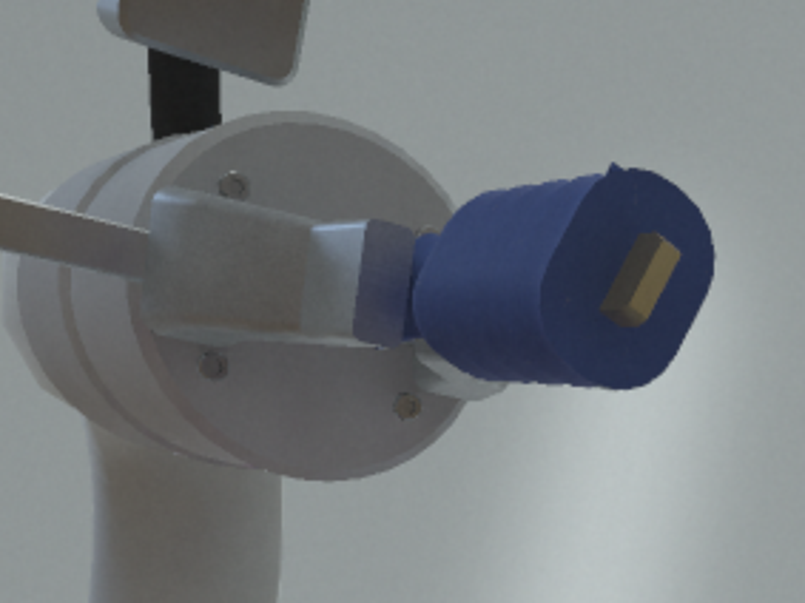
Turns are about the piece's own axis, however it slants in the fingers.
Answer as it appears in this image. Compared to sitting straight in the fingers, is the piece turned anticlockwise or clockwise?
clockwise

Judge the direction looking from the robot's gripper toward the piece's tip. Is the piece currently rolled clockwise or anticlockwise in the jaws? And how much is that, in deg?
anticlockwise, 21 deg
